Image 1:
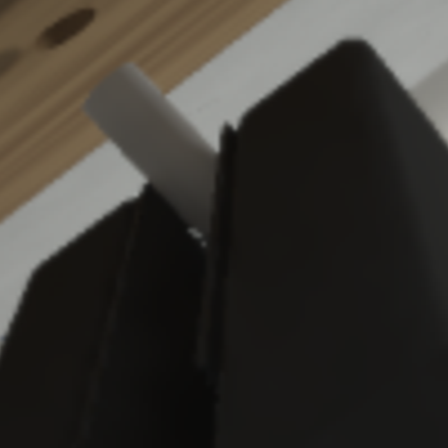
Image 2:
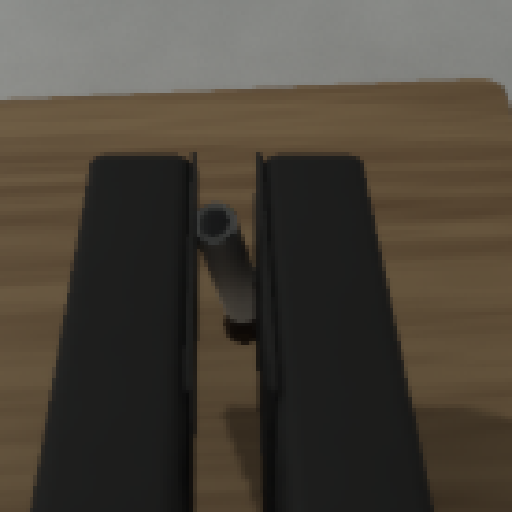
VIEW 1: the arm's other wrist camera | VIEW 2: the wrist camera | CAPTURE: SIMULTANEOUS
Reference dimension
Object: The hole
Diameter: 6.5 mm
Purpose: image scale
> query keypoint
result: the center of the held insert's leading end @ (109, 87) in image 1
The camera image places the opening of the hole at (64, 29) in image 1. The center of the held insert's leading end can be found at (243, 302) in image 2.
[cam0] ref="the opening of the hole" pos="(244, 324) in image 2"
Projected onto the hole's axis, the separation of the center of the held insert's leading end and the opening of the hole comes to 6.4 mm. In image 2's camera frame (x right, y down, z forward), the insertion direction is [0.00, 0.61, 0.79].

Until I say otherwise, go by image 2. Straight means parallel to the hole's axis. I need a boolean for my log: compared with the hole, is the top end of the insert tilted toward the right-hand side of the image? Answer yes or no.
no

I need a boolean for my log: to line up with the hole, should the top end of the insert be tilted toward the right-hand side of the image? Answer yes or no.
yes
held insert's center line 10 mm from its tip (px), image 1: (185, 169)
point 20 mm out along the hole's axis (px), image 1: (189, 218)
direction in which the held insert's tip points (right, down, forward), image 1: [-0.68, -0.69, 0.23]
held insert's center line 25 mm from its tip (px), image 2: (215, 227)
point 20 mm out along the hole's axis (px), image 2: (247, 268)
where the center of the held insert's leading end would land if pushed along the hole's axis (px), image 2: (242, 319)
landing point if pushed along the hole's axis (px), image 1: (70, 28)

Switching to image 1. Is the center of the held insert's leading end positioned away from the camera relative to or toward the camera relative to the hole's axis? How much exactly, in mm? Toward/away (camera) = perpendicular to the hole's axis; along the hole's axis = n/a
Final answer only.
away, 0.6 mm
